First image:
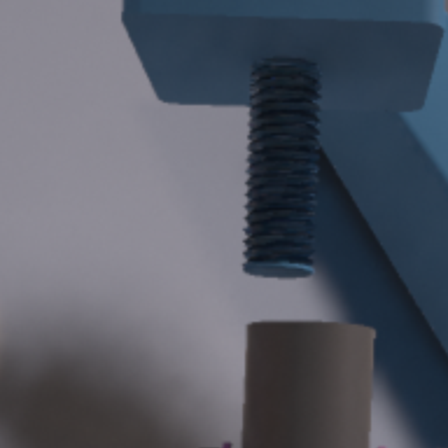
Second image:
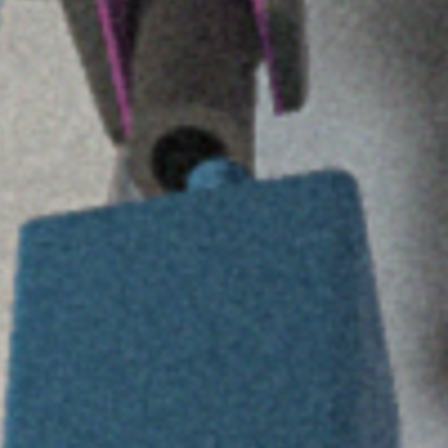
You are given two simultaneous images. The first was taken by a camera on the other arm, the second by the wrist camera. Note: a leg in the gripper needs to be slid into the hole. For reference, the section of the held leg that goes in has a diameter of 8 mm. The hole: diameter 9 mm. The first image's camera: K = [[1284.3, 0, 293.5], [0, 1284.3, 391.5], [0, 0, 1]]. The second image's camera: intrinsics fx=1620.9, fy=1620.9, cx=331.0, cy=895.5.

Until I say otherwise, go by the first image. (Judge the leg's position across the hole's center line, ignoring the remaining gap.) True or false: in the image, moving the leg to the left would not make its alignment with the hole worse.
False
